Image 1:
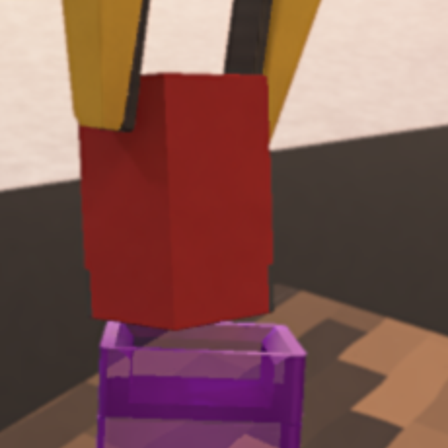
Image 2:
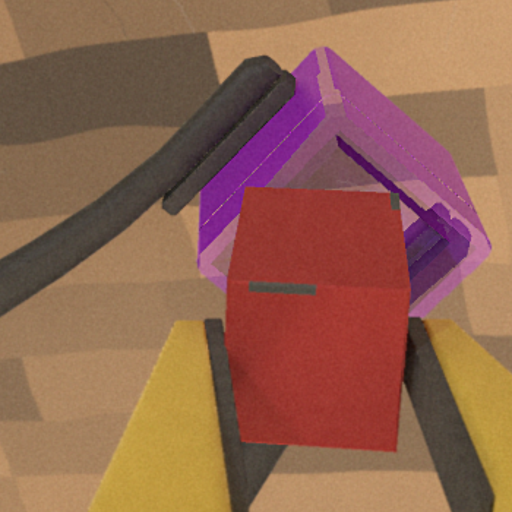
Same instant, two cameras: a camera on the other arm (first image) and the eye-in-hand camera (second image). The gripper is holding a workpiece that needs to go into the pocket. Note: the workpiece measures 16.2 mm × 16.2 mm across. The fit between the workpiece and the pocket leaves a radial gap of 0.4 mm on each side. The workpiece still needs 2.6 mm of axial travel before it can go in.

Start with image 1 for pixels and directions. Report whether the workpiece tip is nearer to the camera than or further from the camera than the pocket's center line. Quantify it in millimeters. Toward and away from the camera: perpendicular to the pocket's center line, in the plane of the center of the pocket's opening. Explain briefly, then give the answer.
Image 1: tip at (181, 315), pocket at (201, 335)
Image 2: tip at (317, 259), pocket at (342, 256)
Let g be the gap along the axis, d the offset away from image 1's camera, and s the offset to the right in image 1
s ≈ -2.6 mm
In image 1 it looks 2.3 mm out along the axis: 0.99 g + 0.16 d = 2.3
In image 2 it looks -2.7 mm across the axis (right is positive): 0.83 d + 0.56 s = -2.7
Solving: g = 2.6 mm, d = -1.5 mm
=> nearer, 1.5 mm

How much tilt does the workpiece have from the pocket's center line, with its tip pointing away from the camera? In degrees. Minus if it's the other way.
1

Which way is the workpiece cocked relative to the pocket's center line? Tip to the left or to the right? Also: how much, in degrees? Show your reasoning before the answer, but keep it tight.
Tip at (181, 315)
20 mm back along its center line: (174, 151)
If it were straight, that would be at (189, 151)
The difference has a component of 14.5 px to the left
At about 8.35 px/mm, that's 14.5 / 8.35 = 1.7 mm
Its back end leans asin(1.7 / 20) = 5° that way, so its tip points to the right
=> right, 5°
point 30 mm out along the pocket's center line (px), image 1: (213, 91)
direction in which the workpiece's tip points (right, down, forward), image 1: [0.02, 0.99, 0.16]
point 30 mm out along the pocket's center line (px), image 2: (367, 382)
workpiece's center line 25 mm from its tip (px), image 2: (313, 352)
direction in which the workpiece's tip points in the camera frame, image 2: [0.16, -0.37, 0.91]
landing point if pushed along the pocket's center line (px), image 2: (315, 250)
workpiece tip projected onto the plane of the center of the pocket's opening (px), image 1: (180, 336)

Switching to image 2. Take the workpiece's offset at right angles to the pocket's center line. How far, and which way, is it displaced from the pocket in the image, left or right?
2.8 mm left

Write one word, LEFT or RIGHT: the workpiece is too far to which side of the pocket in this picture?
LEFT
